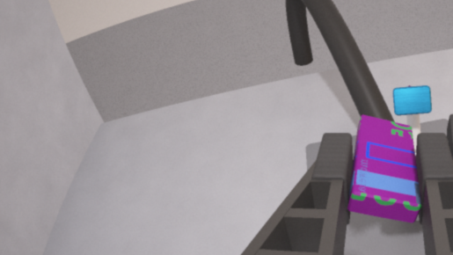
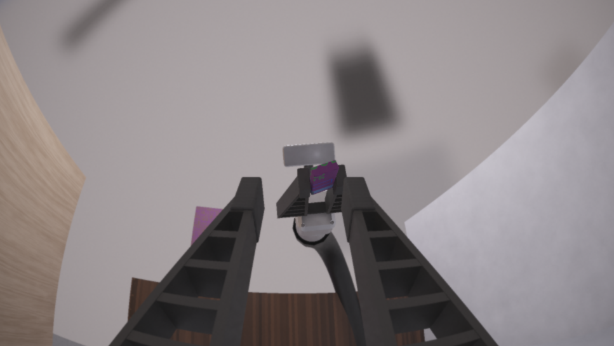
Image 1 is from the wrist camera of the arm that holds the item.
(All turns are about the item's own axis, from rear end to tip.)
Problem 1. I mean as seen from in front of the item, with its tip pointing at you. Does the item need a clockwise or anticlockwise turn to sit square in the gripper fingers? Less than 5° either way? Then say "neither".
clockwise
